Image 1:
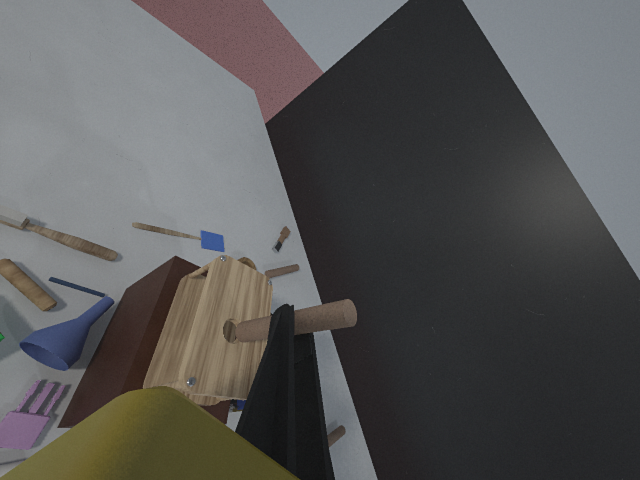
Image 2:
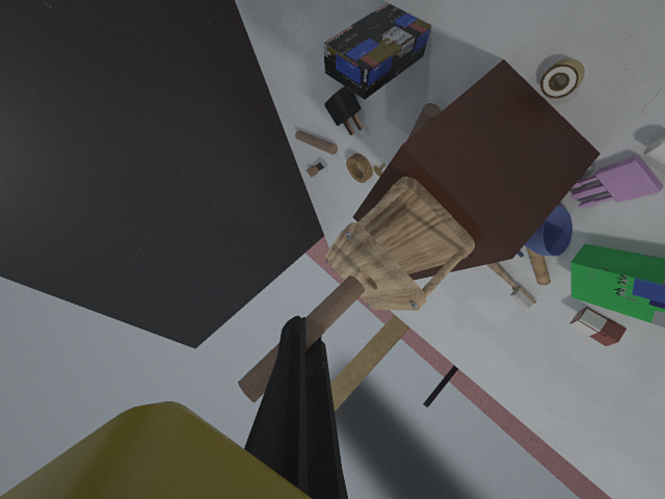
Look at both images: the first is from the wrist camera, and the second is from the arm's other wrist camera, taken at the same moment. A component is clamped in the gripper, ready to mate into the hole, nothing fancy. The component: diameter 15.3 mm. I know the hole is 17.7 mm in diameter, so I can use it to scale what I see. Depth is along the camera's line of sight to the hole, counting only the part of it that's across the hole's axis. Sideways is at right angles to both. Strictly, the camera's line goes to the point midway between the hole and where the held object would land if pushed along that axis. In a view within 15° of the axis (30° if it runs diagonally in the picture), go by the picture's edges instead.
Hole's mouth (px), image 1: (233, 330)
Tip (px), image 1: (243, 331)
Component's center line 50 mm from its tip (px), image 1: (292, 322)
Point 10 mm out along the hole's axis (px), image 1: (242, 327)
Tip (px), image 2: (356, 283)
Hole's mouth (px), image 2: (367, 279)
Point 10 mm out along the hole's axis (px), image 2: (357, 288)
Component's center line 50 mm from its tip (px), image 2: (303, 336)
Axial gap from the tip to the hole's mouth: 8.4 mm
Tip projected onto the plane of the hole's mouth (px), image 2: (365, 275)
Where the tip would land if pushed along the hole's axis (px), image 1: (236, 334)
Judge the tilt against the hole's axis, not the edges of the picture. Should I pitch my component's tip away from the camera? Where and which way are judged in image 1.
No.
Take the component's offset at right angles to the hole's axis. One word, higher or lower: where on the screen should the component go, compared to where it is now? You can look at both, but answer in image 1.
higher
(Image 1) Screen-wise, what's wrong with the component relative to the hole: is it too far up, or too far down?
It's too far down on the screen.
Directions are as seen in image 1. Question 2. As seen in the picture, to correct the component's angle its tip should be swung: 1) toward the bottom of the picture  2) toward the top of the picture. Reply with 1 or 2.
1
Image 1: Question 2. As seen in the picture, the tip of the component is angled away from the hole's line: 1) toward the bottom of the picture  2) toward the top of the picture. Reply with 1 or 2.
2
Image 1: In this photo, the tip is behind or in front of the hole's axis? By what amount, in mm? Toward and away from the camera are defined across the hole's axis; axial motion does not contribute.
Behind, 1.7 mm
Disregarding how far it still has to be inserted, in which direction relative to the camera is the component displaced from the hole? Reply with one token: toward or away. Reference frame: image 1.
away
